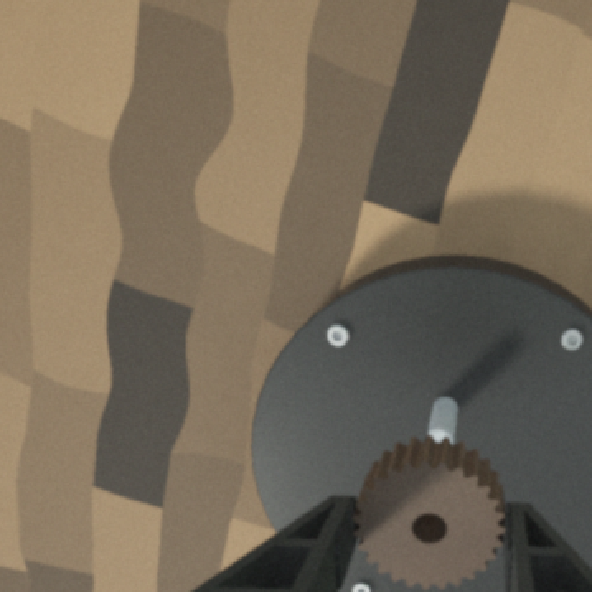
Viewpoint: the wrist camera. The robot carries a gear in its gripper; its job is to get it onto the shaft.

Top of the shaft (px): (440, 441)
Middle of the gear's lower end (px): (434, 498)
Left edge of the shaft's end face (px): (429, 439)
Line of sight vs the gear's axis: 30°
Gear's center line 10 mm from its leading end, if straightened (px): (430, 522)
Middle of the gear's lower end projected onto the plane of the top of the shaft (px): (442, 442)
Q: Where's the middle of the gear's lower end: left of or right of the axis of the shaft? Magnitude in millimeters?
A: Right, 0.6 mm
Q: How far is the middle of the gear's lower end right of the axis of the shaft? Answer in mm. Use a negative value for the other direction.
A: 0.6
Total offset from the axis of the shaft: 0.6 mm
